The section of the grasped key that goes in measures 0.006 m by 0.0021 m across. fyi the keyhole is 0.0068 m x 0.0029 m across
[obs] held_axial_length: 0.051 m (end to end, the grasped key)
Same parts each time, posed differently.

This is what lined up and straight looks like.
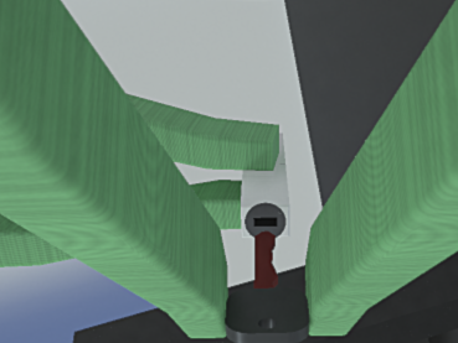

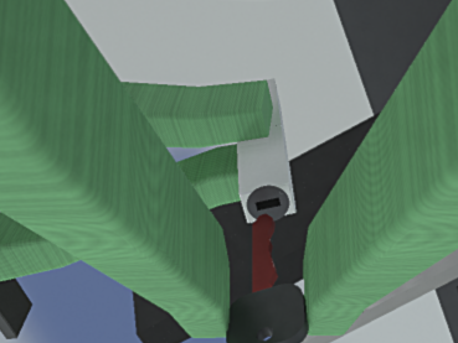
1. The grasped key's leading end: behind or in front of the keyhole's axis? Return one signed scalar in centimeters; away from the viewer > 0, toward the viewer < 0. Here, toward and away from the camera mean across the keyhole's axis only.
+0.1
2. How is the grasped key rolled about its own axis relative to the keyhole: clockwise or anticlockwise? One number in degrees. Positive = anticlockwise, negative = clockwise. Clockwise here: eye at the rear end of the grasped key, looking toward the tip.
+7.7
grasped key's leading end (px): [263, 217]
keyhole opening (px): [268, 204]

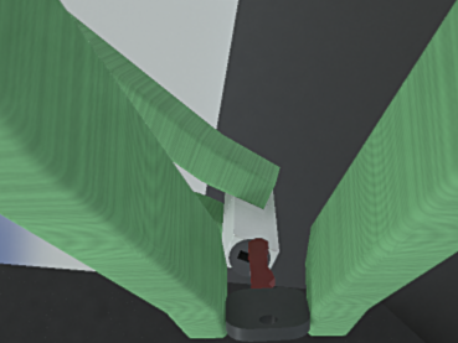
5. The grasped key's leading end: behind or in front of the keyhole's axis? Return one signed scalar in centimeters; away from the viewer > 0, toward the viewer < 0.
-0.5
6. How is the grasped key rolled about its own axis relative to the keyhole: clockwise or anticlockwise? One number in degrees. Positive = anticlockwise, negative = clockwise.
+24.5
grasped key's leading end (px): [258, 241]
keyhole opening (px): [249, 258]

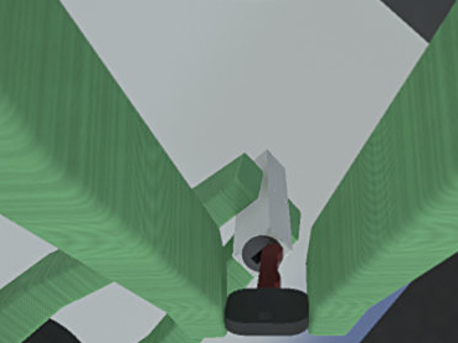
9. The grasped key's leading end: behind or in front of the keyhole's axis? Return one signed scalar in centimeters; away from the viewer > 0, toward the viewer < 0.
-0.3
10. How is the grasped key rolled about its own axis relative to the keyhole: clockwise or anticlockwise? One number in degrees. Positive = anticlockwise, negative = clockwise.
-40.8
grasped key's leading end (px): [273, 247]
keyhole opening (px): [262, 254]

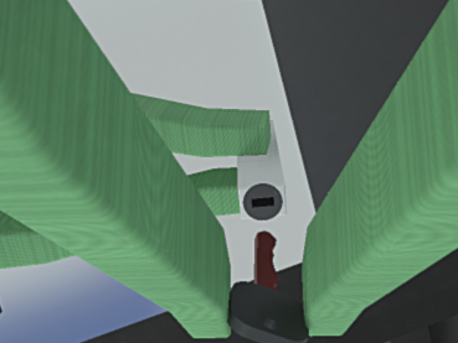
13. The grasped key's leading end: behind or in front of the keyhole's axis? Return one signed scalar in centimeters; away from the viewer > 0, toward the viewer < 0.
+0.2
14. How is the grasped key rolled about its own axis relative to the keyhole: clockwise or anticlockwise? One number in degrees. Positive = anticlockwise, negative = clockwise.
-26.6
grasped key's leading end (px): [265, 234]
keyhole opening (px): [262, 202]

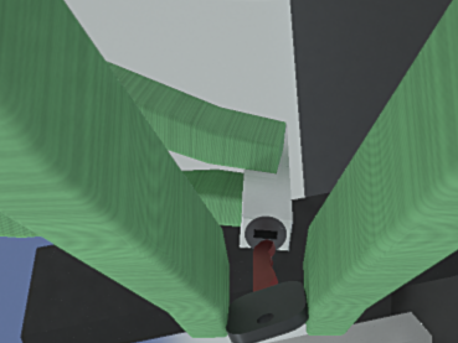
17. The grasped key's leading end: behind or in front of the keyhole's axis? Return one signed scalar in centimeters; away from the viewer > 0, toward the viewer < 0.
+0.2
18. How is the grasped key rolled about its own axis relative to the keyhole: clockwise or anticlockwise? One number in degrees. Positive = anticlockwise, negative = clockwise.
+24.8
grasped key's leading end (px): [264, 243]
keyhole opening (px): [265, 234]

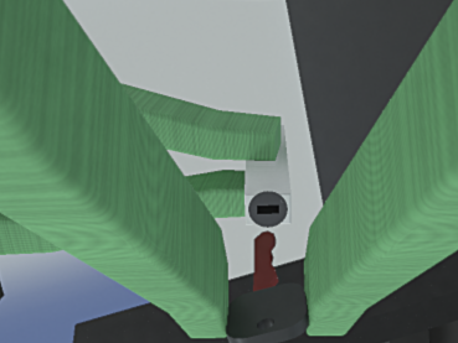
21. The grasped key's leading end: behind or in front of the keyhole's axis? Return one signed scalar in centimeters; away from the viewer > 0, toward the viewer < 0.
-0.1
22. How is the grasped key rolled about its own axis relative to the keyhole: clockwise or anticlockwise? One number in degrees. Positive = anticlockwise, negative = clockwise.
+15.2
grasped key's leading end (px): [265, 234]
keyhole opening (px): [268, 209]

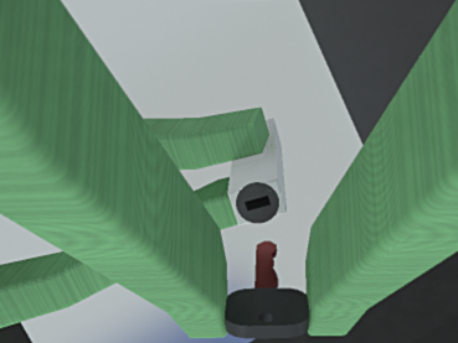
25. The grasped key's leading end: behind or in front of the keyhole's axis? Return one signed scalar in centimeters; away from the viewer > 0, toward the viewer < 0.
+1.1
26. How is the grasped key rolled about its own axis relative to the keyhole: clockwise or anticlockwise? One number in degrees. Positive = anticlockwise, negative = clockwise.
-15.1
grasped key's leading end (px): [267, 244]
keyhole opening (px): [257, 203]
